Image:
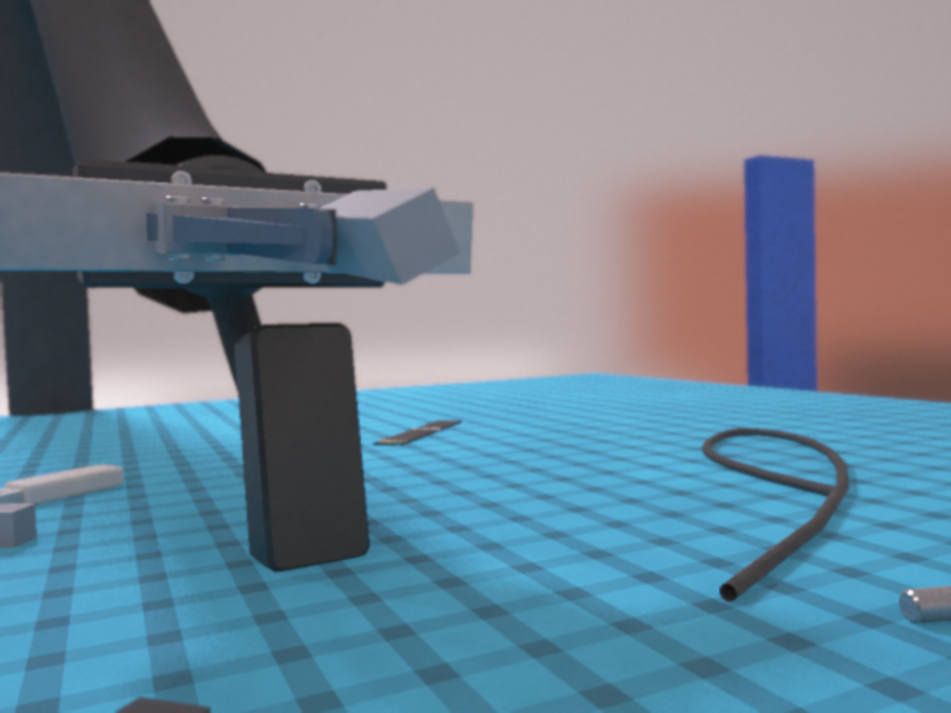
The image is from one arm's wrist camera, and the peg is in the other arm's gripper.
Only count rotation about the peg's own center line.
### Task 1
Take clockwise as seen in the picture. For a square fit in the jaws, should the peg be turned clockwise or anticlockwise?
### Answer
Clockwise
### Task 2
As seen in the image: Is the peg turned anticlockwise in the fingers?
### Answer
Yes
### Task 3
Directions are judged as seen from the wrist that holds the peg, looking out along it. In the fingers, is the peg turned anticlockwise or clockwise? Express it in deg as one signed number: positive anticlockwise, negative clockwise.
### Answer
-27
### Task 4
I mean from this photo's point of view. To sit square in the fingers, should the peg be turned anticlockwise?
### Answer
No
